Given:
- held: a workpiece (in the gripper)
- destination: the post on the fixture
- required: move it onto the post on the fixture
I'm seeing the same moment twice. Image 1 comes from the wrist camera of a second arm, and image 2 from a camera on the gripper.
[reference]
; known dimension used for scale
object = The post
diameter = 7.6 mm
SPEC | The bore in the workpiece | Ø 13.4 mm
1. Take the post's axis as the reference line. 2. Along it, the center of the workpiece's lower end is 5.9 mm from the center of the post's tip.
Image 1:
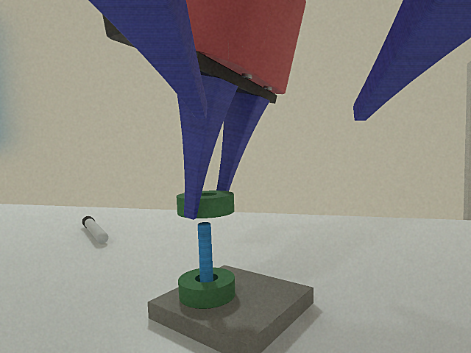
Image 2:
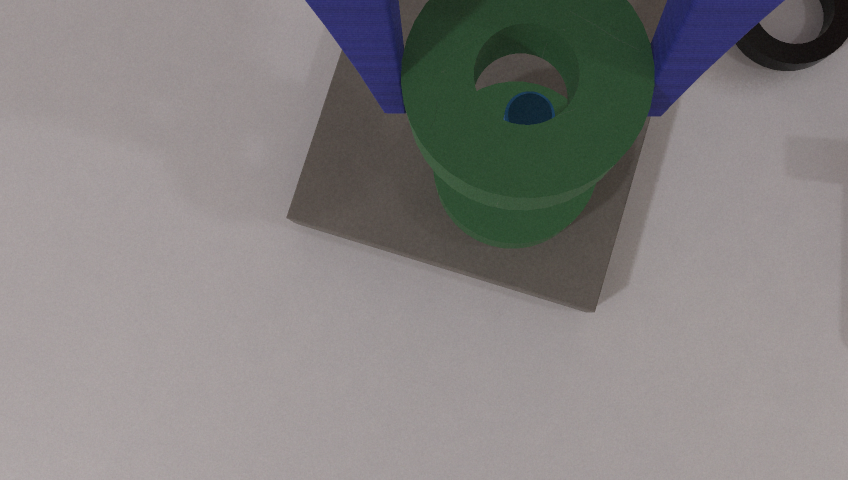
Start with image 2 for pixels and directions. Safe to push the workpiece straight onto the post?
Yes. It's lined up and straight, so push it straight on.
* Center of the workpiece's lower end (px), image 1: [206, 212]
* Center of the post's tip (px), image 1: [204, 223]
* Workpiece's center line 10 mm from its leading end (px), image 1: [205, 195]
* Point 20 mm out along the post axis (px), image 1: [202, 188]
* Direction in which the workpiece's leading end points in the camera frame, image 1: [0.04, 1.00, 0.08]
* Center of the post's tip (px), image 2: [529, 114]
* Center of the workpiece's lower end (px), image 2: [520, 98]
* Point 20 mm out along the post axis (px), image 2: [544, 67]
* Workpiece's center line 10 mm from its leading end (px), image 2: [526, 74]
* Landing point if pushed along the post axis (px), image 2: [517, 110]
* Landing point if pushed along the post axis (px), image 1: [206, 222]
